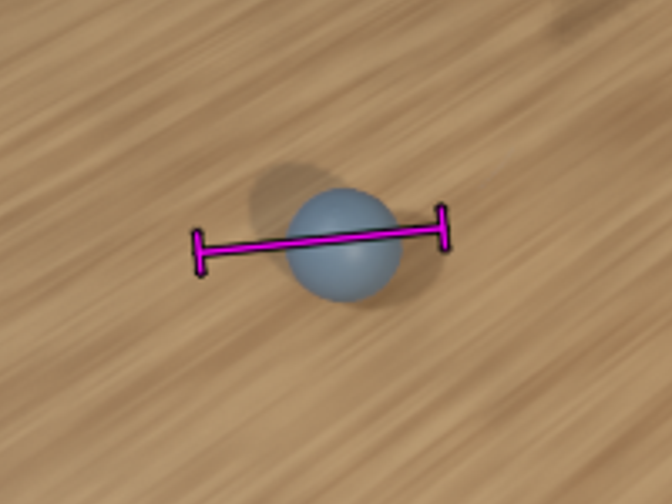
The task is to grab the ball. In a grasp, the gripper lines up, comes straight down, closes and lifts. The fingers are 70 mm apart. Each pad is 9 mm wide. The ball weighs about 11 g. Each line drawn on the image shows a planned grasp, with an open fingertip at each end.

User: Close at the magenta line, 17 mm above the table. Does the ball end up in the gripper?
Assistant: Yes
